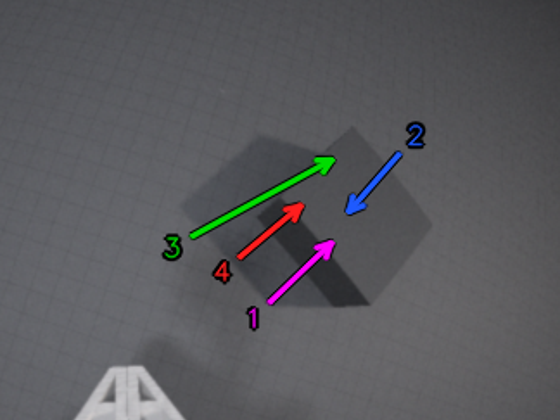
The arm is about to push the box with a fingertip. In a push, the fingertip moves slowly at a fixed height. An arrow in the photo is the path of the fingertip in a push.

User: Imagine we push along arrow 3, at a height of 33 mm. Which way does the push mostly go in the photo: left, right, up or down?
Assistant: right

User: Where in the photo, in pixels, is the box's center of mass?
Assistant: [346, 220]

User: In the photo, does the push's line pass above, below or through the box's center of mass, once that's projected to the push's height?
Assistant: Above it

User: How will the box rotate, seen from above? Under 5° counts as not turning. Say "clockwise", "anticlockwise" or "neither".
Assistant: clockwise
